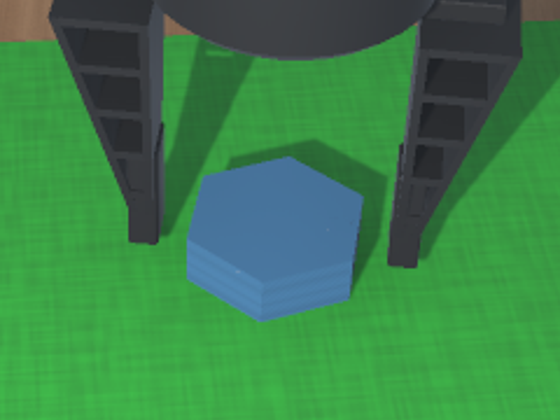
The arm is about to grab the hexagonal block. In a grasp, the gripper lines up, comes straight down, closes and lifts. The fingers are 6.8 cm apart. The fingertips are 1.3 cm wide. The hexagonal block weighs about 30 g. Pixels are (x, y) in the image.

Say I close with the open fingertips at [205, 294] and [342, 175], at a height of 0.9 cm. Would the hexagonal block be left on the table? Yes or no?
No
